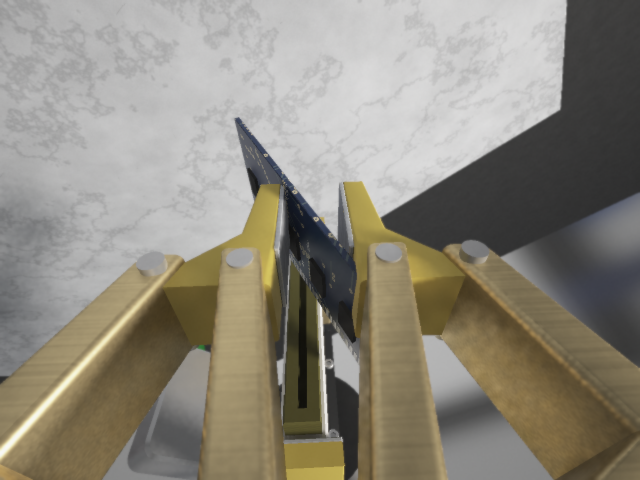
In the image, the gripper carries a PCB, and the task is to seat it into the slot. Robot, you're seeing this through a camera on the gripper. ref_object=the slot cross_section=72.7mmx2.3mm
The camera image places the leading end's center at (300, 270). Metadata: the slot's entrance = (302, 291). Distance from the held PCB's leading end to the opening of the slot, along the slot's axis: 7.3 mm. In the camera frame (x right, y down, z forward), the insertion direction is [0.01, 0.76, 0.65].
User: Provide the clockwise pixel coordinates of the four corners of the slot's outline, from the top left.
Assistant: (300, 225), (305, 225), (307, 404), (297, 404)
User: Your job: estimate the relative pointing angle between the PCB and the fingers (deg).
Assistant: 80°
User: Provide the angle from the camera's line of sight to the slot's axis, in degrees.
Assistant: 41°
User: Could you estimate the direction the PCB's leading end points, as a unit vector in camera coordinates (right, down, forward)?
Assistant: [0.02, 0.64, 0.77]
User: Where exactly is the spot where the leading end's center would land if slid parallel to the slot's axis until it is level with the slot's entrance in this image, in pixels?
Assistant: (301, 285)
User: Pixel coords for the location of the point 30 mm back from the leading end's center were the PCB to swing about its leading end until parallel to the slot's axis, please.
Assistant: (294, 188)
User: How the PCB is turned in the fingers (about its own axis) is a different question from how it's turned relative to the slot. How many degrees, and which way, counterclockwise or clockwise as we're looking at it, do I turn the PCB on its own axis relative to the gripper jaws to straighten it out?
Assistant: 28 degrees clockwise
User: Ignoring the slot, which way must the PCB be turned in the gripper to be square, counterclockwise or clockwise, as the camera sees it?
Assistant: It must be turned clockwise in the gripper.
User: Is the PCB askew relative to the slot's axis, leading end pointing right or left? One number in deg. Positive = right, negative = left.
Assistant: 1
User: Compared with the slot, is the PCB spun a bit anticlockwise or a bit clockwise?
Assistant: anticlockwise
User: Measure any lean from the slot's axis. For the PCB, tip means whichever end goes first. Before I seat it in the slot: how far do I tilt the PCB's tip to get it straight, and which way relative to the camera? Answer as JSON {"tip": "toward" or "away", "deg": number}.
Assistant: {"tip": "toward", "deg": 10}
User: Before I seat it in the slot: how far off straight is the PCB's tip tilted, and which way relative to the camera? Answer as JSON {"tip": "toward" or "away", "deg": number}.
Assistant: {"tip": "away", "deg": 10}
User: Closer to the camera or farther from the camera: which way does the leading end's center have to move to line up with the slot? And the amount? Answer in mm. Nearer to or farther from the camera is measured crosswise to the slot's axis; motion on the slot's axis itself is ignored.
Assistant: Closer, 2.7 mm
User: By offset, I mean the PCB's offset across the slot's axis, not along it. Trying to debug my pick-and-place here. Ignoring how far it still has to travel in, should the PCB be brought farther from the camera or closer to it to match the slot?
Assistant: Closer
